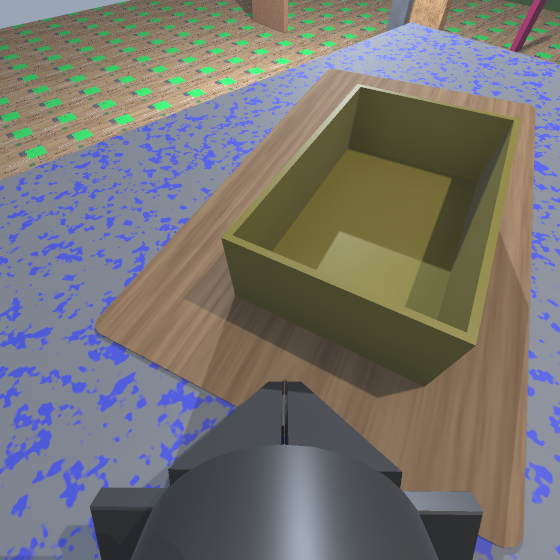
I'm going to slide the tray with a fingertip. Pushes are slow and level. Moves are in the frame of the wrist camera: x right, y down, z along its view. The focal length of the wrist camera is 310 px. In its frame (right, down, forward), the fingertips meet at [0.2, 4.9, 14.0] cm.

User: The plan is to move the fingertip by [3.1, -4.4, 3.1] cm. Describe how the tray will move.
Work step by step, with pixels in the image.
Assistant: The push goes from [284, 388] to [339, 289].
In the image, it goes mostly up.
The center of mass is at [381, 212]. Projected to the push's height, it's at [382, 207].
The push's line passes through the center of mass.
Pushing up, through the center of mass, slides it with almost no turn.
Answer: It slides along with almost no turn.
